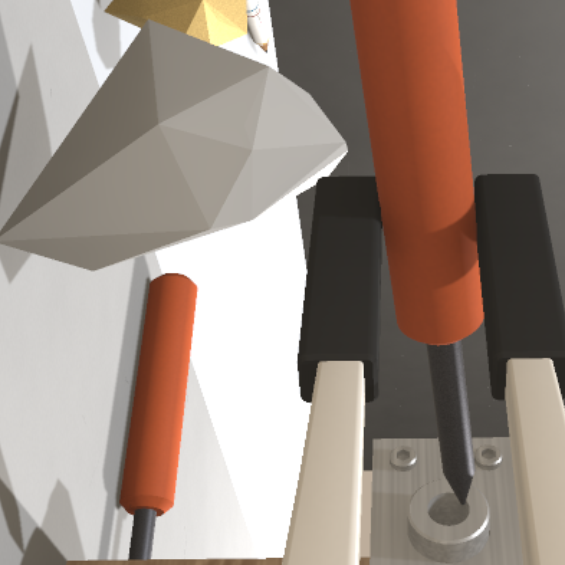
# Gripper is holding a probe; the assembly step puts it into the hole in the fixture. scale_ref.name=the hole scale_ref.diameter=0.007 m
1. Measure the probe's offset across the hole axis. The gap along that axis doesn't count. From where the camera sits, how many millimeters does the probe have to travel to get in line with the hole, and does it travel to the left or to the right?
2.3 mm, to the left

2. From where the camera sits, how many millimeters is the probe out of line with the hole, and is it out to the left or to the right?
2.3 mm, to the right

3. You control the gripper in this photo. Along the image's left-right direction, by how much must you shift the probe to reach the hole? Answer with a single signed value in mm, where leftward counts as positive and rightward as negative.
+2.3 mm

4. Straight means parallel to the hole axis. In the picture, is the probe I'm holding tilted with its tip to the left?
No

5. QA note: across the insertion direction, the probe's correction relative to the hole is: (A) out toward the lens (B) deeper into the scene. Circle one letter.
B

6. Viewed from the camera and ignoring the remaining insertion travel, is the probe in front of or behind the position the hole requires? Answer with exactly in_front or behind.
in_front

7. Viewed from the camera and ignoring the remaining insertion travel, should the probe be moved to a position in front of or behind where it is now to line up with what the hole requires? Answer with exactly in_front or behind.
behind
